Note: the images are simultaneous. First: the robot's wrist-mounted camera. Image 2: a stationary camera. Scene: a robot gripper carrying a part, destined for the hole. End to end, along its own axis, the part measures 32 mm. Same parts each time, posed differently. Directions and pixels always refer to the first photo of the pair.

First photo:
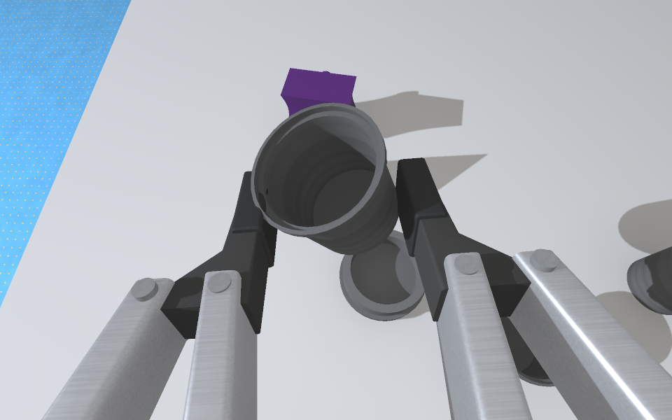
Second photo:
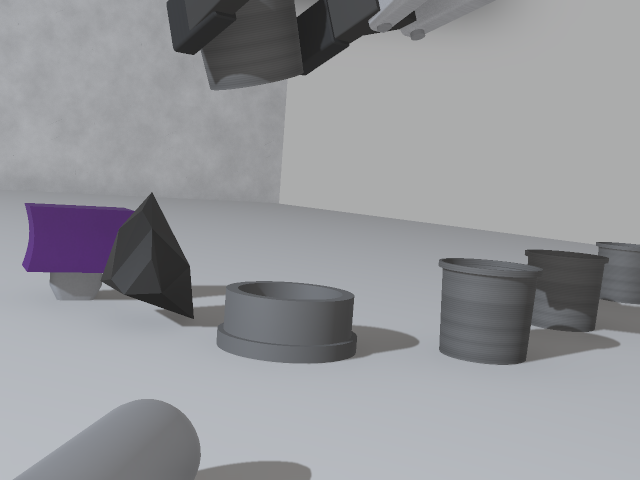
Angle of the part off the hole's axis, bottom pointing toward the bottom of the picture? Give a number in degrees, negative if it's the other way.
-2
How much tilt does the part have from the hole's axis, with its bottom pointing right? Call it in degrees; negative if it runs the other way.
19
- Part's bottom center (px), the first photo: [353, 209]
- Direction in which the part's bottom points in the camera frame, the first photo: [0.37, 0.34, 0.86]
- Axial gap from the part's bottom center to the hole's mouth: 67 mm

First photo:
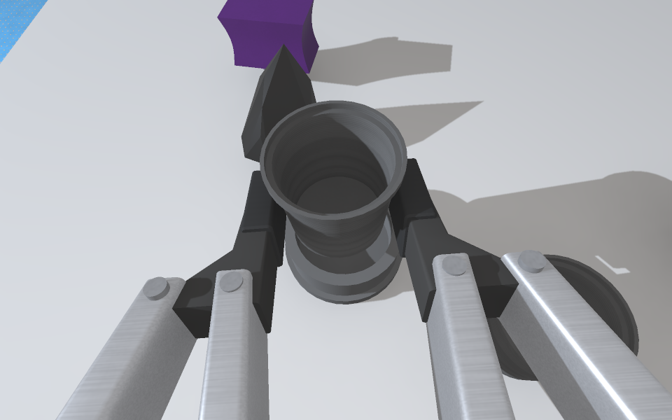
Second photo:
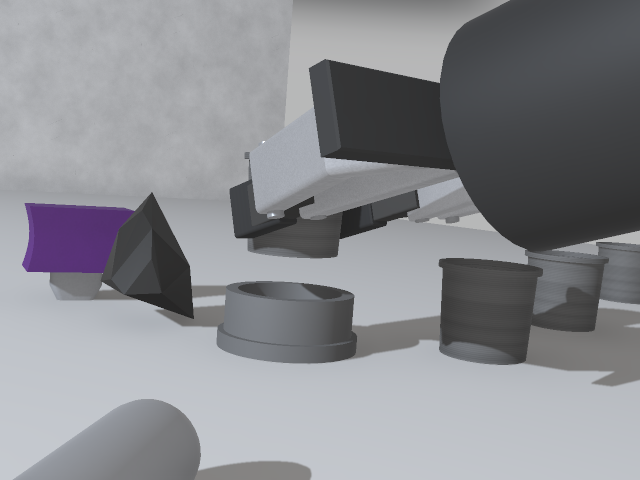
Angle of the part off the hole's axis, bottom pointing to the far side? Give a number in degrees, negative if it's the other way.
0
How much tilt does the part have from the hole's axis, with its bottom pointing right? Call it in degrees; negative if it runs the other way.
0
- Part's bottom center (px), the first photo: [337, 214]
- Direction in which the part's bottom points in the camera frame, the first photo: [0.06, 0.47, 0.88]
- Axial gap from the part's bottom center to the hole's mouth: 13 mm
